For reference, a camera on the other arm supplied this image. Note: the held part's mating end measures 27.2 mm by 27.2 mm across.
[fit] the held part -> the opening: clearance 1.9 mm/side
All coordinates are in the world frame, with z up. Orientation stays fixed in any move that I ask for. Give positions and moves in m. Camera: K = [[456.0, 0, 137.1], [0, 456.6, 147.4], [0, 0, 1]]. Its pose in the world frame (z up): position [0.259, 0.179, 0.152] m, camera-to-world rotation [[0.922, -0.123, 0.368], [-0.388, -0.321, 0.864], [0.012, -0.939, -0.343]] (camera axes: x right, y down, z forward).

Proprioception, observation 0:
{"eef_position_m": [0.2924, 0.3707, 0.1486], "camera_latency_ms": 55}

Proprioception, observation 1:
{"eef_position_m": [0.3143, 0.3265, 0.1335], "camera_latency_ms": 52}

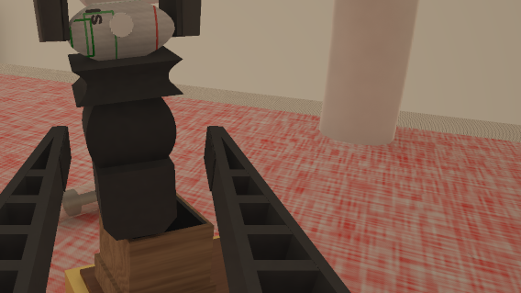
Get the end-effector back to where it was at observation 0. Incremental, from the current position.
[-0.0219, 0.0442, 0.0151]
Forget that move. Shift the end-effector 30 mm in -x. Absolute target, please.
[0.2843, 0.3265, 0.1335]
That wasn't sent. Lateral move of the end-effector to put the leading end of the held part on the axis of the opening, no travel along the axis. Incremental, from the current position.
[0.0118, 0.0084, 0.0000]
